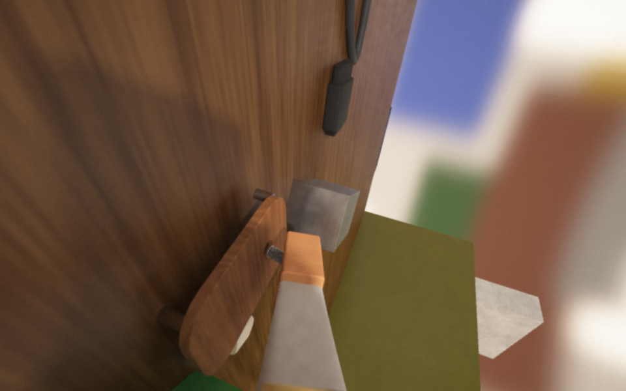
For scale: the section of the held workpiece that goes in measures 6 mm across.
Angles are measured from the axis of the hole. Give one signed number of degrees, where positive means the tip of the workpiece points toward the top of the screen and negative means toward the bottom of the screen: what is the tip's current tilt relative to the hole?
11
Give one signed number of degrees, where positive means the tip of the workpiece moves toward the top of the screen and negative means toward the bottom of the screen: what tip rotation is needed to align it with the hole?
-11
